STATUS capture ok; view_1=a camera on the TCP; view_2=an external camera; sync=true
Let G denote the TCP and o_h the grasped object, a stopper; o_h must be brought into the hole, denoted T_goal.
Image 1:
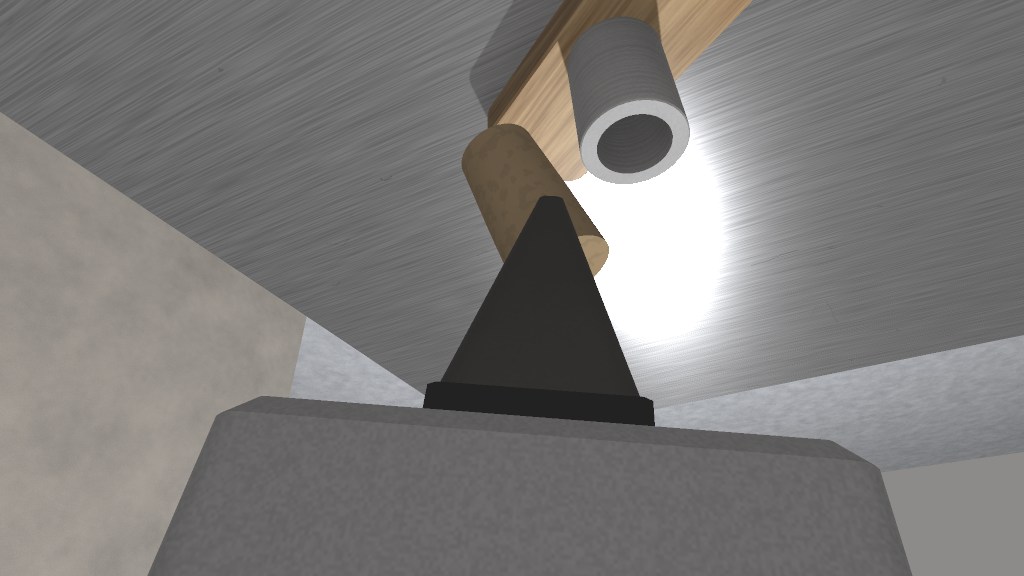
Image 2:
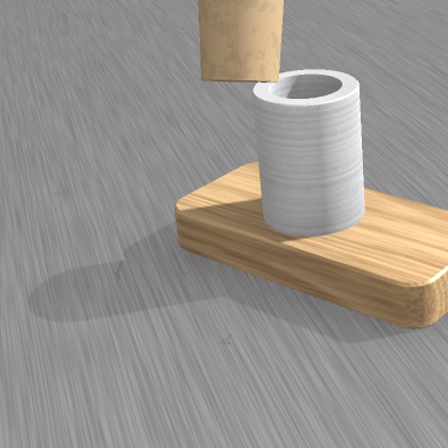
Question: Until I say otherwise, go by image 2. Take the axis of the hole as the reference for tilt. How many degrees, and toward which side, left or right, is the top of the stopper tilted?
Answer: 6 degrees, right
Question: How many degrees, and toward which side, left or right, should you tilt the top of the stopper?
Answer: 6 degrees, left
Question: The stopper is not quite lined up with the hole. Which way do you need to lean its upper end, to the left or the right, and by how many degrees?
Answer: To the left, 6°
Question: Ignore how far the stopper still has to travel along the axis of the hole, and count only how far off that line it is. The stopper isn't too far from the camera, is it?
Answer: No, it isn't.
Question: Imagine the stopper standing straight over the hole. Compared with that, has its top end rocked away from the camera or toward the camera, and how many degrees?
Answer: Away from the camera, 20 degrees.
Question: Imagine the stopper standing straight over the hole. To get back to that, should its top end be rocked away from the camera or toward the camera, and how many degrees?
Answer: Toward the camera, 20 degrees.
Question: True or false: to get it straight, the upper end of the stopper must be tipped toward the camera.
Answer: True
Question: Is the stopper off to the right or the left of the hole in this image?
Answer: The left
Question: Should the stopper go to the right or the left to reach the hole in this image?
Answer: The right
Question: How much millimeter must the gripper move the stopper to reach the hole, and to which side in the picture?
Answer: 18 mm to the right
